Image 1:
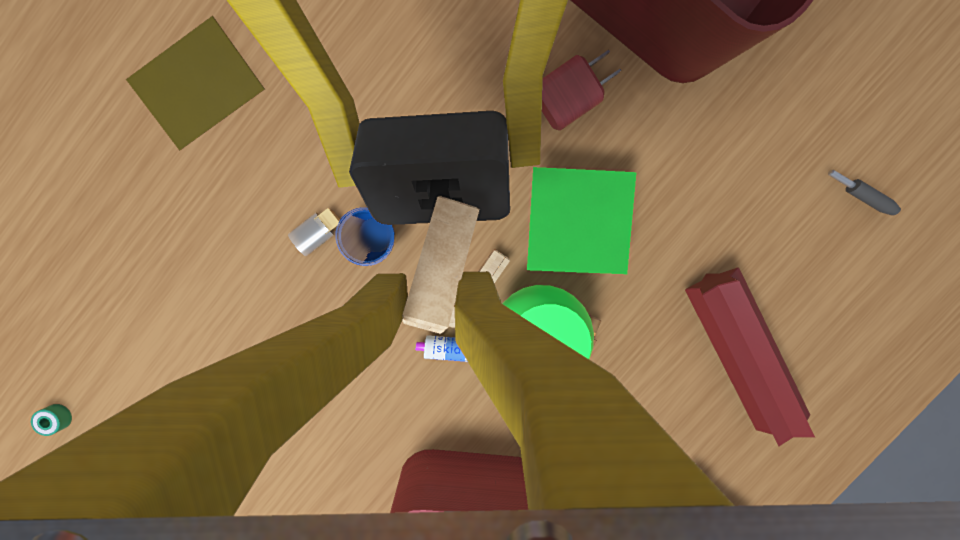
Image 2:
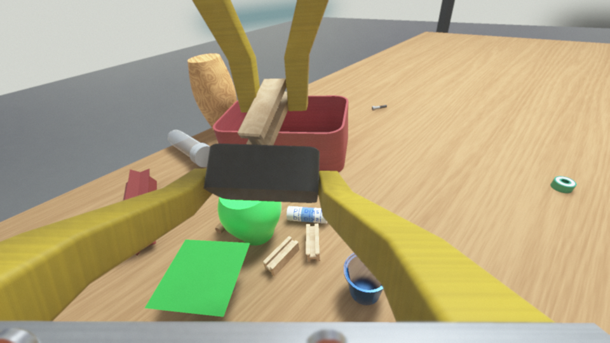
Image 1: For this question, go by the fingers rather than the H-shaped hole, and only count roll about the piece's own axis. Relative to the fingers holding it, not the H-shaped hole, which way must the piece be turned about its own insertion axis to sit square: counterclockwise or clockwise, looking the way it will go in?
Counterclockwise

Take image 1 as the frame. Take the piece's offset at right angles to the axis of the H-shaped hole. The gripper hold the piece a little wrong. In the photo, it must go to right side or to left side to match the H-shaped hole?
Left side

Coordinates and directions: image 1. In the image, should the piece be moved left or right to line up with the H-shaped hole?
Left

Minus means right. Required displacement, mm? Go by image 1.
5.3 mm

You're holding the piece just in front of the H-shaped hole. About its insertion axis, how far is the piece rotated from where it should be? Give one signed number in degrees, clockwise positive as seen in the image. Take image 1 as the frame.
+18°

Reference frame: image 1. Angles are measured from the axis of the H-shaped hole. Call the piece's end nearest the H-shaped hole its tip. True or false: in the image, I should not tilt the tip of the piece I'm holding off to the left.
False

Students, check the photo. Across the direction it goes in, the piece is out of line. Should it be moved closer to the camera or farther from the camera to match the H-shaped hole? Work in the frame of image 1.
Farther

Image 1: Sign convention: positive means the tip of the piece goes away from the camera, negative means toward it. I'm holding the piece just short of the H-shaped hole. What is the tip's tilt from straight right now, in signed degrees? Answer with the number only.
-13

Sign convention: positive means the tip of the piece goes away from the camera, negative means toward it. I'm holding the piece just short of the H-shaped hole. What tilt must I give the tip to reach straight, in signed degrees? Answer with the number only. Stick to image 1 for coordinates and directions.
13

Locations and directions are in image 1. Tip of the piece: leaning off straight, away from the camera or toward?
Toward
